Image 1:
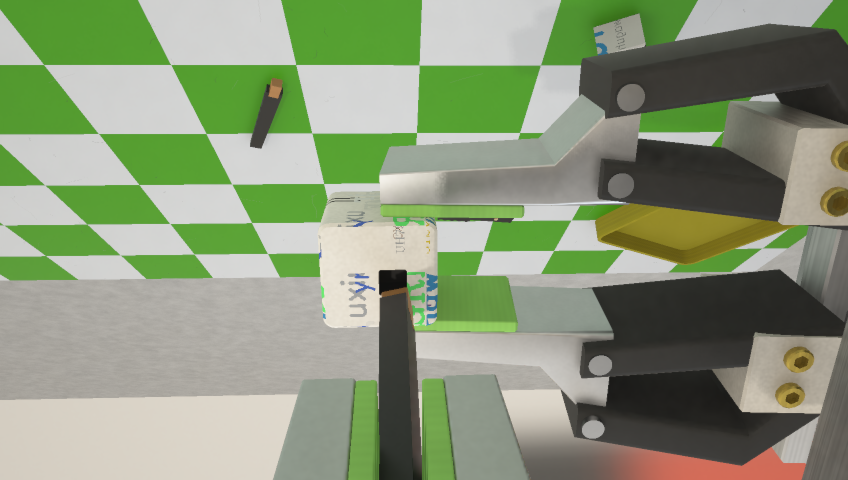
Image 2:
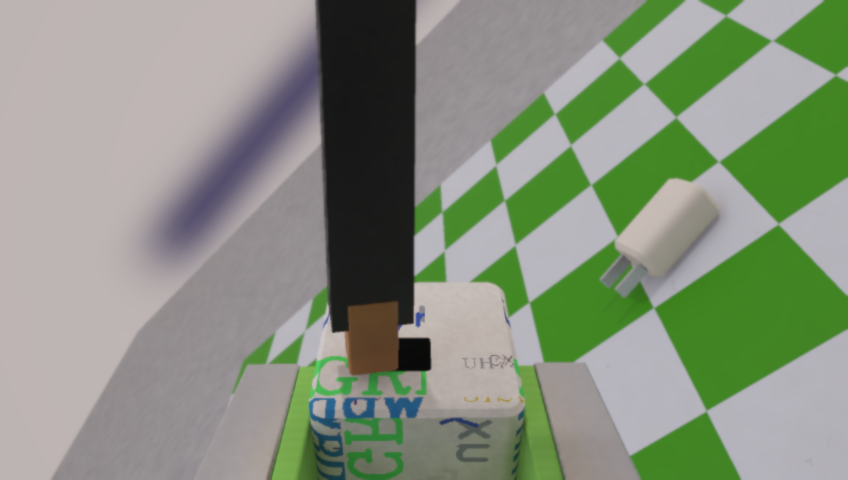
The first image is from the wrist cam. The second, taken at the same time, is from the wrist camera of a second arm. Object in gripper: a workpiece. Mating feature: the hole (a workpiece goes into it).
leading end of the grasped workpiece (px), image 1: (397, 300)
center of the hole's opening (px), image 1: (392, 282)
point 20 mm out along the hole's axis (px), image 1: (393, 336)
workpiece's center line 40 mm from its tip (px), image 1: (400, 433)
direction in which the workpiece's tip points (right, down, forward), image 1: [-0.05, -0.33, 0.94]
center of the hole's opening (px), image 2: (406, 353)
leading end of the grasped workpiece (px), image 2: (371, 357)
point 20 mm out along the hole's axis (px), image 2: (403, 185)
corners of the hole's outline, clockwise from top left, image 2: (382, 337), (430, 337), (431, 371), (380, 371)
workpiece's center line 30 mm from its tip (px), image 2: (365, 75)
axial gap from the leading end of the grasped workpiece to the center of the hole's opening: 0.2 mm
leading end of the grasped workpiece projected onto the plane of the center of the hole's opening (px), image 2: (371, 358)
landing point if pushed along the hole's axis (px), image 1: (397, 300)
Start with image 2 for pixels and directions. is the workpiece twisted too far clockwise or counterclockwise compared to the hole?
counterclockwise
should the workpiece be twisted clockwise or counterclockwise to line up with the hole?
clockwise
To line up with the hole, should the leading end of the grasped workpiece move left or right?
right
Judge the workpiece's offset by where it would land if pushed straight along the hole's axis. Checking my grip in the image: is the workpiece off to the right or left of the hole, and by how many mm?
Left, 3.7 mm
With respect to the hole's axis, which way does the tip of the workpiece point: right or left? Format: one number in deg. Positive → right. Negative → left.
-2
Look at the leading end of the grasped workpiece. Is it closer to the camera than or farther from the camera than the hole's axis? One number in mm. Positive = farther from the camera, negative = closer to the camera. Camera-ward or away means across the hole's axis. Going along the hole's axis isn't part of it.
-0.5
